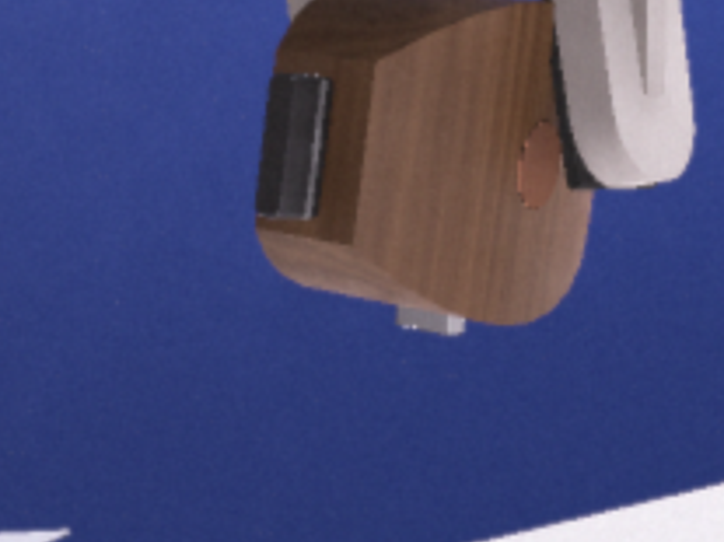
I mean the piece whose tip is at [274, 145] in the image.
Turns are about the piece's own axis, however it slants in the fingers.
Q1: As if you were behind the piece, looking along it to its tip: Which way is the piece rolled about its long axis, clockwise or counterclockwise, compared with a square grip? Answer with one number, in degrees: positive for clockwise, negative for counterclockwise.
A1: -18
